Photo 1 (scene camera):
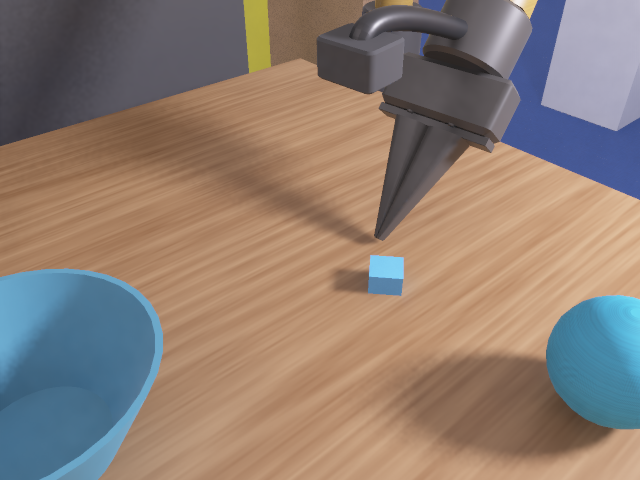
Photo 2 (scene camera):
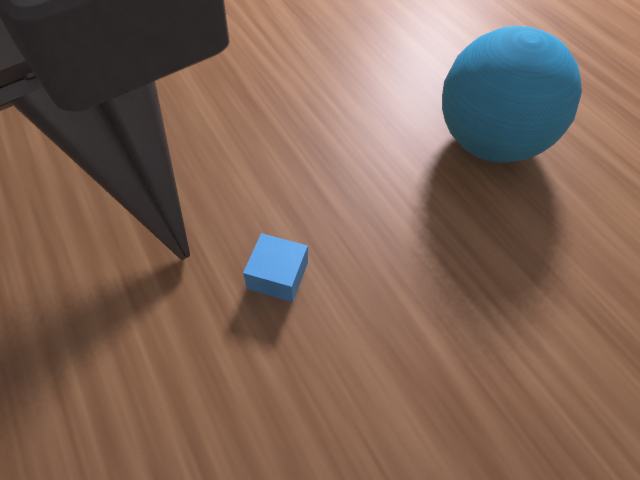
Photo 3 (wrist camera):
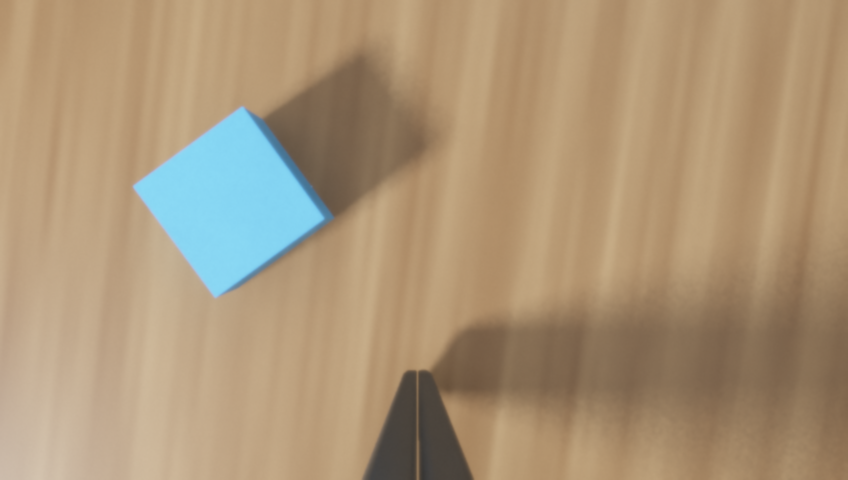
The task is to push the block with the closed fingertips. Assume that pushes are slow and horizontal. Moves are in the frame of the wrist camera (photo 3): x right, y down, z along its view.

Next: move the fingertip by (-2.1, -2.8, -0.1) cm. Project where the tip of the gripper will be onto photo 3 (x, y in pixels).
(295, 223)

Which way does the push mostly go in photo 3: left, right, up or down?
up

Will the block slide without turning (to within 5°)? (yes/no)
no
